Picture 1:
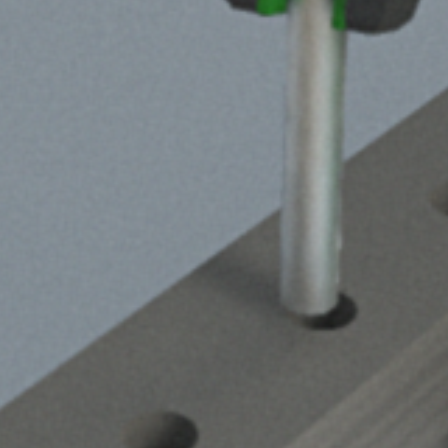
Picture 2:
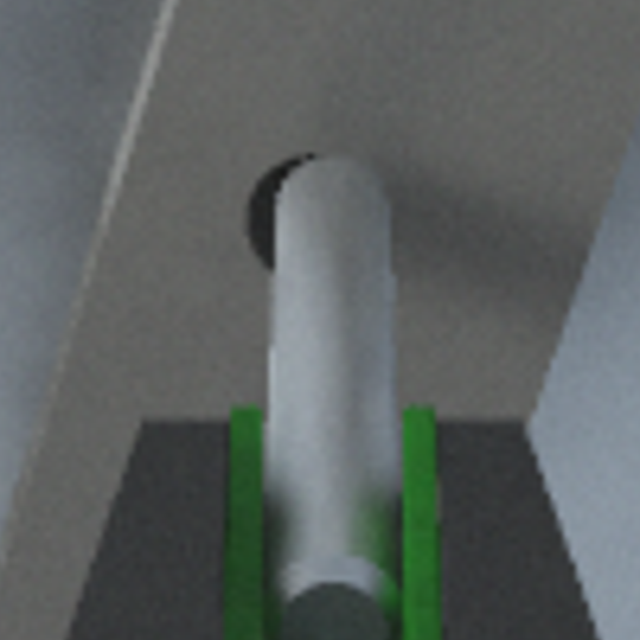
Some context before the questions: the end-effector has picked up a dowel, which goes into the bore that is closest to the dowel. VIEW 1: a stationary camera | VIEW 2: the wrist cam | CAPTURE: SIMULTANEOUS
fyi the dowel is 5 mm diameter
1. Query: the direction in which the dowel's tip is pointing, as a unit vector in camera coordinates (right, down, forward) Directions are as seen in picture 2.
[0.00, -0.26, 0.96]
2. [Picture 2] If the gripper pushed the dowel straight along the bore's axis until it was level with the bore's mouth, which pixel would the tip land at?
(333, 191)
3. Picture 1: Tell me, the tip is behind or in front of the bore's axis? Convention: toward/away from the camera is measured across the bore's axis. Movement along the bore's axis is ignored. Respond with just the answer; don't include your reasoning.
in front
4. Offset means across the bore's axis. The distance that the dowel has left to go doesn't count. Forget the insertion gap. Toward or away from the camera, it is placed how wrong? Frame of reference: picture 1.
Too much toward the camera
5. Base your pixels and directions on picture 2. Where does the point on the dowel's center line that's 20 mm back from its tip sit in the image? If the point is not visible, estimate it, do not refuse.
(332, 399)
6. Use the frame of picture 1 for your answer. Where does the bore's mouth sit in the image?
(321, 309)
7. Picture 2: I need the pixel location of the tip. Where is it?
(332, 202)
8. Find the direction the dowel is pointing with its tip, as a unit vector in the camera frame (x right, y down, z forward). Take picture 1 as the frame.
[-0.02, 0.86, 0.52]
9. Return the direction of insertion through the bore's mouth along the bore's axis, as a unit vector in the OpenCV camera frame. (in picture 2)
[0.01, -0.26, 0.96]
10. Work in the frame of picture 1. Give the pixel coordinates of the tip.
(308, 304)
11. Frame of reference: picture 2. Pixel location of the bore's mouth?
(315, 220)
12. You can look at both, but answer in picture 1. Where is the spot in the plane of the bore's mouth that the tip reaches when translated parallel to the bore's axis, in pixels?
(307, 316)
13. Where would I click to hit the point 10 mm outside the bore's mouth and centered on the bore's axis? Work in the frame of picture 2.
(312, 312)
